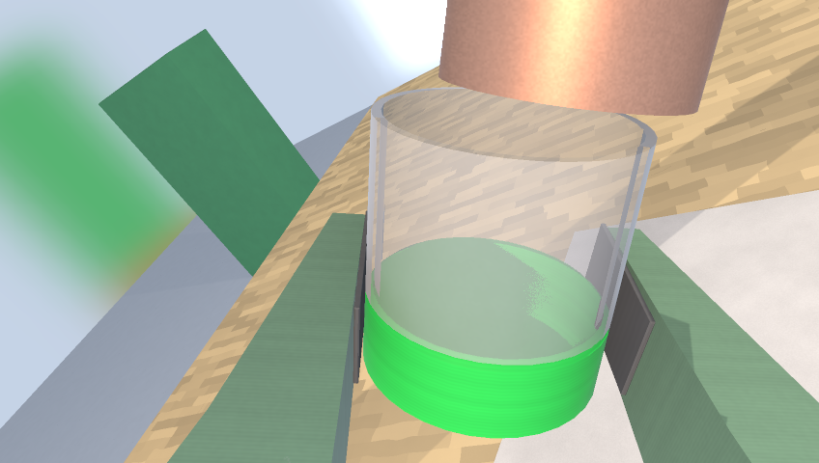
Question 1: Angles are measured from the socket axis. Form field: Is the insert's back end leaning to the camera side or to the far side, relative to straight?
The back end leans 4° to the far side.

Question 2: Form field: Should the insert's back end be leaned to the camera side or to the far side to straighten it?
The back end should be leaned 4° to the camera side.

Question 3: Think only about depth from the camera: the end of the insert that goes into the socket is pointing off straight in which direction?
Toward the camera

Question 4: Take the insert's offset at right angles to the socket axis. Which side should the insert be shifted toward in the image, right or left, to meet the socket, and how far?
Left, 6.6 mm

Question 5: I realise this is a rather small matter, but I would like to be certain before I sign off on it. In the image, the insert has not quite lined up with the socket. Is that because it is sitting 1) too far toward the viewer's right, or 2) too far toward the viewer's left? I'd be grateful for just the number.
1

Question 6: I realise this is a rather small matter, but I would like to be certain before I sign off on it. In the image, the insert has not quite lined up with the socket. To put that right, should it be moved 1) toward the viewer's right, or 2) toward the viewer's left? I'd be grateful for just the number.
2
